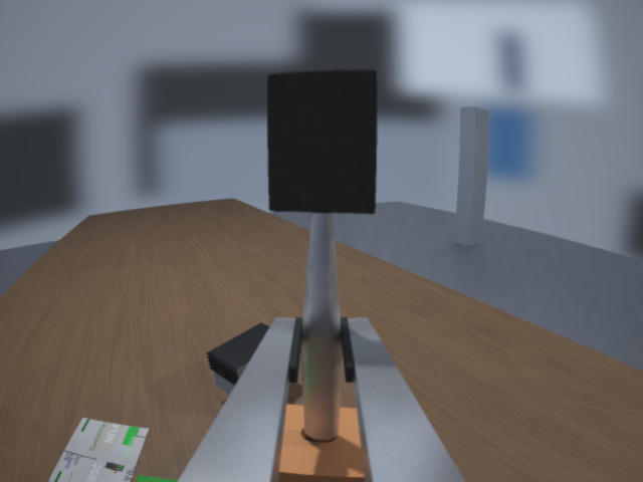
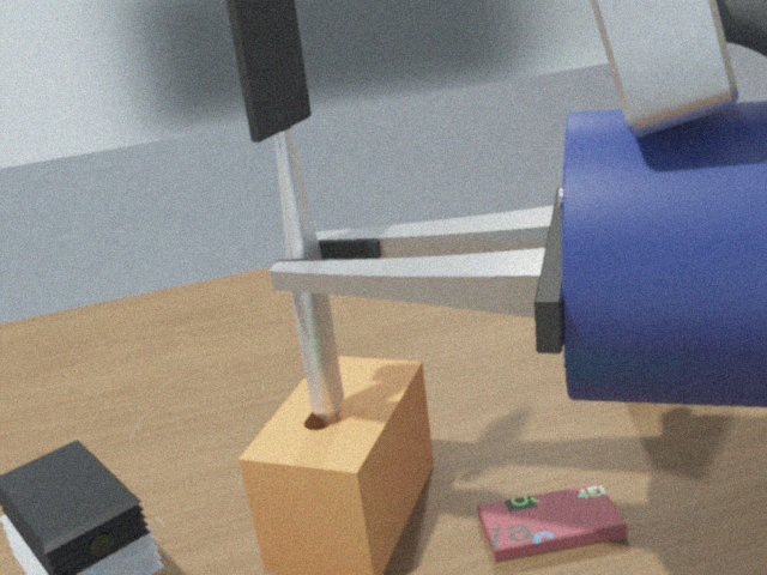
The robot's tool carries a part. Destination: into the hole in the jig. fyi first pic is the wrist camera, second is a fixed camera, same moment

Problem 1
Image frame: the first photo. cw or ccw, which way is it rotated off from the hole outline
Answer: cw
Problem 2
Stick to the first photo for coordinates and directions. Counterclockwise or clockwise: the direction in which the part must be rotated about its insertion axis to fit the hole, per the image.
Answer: counterclockwise
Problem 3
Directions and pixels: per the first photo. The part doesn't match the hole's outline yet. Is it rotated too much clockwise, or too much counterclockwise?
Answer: It's rotated too much clockwise.
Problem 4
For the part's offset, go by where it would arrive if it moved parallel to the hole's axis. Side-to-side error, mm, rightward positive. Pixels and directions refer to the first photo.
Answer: 0.9 mm
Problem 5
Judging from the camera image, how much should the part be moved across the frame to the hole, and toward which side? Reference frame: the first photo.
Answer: 0.9 mm toward the left
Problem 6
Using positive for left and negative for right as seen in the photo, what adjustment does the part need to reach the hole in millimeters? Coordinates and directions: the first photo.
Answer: +0.9 mm
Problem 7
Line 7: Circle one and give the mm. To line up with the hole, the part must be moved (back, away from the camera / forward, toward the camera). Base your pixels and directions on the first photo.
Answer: Back, away from the camera, 2.5 mm
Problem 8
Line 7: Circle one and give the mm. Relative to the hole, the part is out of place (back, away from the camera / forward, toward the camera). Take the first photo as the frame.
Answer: Forward, toward the camera, 2.5 mm
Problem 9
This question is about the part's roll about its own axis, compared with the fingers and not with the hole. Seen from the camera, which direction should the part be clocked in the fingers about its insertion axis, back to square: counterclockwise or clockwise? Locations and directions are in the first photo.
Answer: counterclockwise
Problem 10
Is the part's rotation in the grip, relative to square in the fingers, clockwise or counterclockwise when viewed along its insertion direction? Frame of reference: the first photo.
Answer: Clockwise
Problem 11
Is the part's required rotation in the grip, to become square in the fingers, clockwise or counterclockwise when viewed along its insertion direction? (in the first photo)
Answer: Counterclockwise
